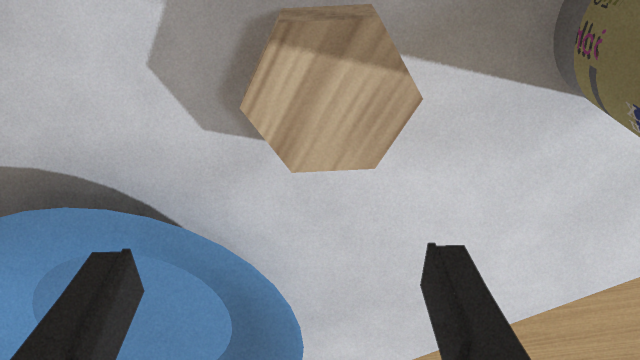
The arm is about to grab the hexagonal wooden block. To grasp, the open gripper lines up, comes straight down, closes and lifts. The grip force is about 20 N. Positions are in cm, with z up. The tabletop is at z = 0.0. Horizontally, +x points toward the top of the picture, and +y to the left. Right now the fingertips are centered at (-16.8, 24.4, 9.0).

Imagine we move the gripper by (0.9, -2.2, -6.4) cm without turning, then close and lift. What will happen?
The fingers miss it, and close on air.

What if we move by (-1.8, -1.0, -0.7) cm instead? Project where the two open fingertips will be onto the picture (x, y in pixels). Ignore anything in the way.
(200, 300) and (445, 295)

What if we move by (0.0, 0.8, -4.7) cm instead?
(161, 163) and (364, 160)
